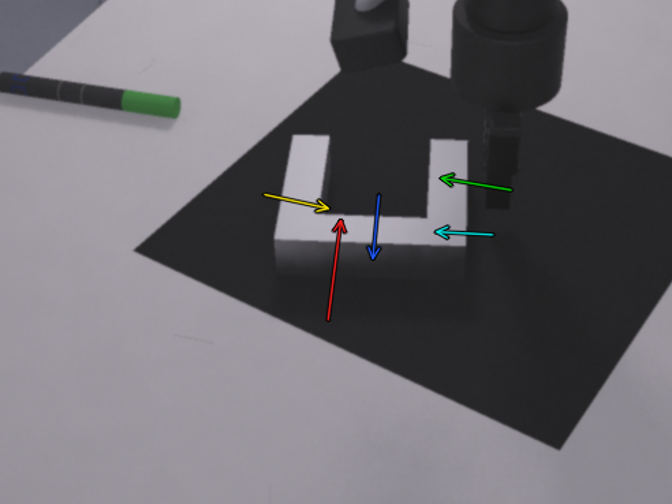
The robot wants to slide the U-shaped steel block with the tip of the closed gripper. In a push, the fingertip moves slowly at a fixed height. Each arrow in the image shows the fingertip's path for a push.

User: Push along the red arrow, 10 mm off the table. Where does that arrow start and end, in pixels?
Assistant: From (328, 320) to (340, 220)

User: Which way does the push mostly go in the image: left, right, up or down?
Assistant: up

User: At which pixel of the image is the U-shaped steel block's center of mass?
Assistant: (374, 215)

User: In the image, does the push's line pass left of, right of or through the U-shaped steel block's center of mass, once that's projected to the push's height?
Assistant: Left of it

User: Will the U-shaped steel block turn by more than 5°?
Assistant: Yes
